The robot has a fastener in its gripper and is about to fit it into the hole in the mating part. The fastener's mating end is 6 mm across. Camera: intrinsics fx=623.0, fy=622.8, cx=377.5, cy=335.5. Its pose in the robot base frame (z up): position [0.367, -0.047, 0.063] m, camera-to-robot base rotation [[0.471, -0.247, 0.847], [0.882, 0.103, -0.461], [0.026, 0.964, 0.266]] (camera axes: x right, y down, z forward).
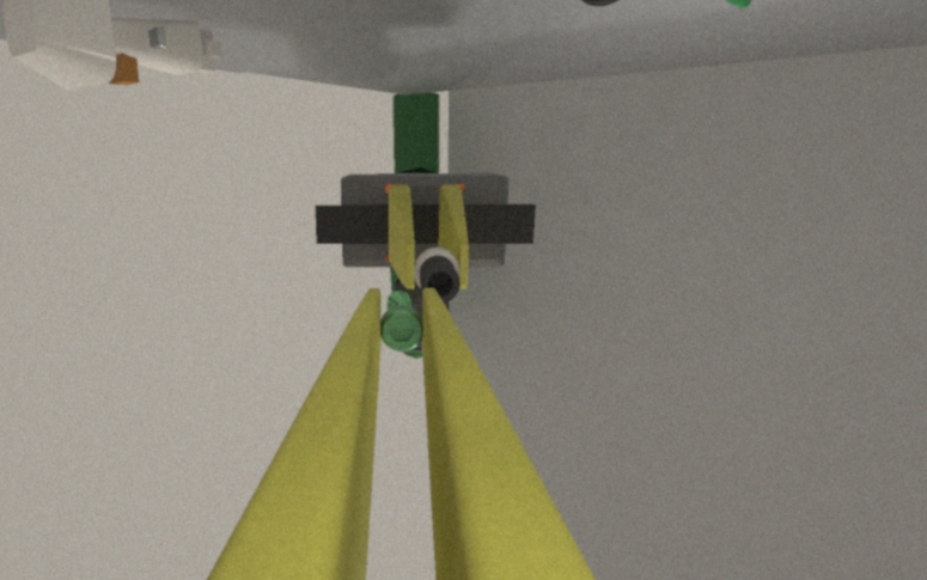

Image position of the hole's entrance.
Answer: [440, 284]
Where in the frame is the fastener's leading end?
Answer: [398, 301]
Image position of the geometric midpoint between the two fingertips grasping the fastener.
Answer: [401, 316]
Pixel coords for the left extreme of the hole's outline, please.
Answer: [427, 284]
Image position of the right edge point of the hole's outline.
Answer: [453, 284]
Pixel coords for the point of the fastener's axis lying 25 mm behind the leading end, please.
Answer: [401, 330]
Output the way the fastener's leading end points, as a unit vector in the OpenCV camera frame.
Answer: [0.00, -0.30, 0.95]
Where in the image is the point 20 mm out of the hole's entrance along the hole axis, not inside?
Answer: [444, 300]
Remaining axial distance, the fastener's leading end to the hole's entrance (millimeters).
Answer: Unclear when looking along the axis: probably 16 to 35 mm. A side view would help.
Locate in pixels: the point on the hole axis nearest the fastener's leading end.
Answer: [445, 302]
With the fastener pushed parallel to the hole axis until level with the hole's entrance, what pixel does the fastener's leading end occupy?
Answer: [399, 283]
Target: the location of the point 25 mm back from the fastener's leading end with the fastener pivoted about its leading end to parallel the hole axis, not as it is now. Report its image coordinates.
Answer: [398, 328]
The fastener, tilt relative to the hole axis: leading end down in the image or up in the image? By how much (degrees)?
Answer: Up, 1 degree
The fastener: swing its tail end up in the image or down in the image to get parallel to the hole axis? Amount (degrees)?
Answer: Up, 1 degree
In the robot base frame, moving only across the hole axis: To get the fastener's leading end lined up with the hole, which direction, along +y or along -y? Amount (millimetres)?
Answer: +y, 11 mm
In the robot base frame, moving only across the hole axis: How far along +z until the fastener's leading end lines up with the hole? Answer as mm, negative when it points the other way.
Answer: 0
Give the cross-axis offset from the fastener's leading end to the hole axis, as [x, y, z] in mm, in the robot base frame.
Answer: [5.2, 10.6, 0.4]
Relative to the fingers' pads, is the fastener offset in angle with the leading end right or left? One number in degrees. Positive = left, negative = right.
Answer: 2
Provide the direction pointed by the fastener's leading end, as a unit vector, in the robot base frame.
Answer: [0.88, -0.47, -0.03]
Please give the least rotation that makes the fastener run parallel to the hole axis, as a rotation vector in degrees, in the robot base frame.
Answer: [0, -1, 2]
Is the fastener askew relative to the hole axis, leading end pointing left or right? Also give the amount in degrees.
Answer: Left, 2 degrees
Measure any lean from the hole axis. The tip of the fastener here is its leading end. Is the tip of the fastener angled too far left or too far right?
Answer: Too far left
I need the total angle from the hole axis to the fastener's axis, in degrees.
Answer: 2 degrees
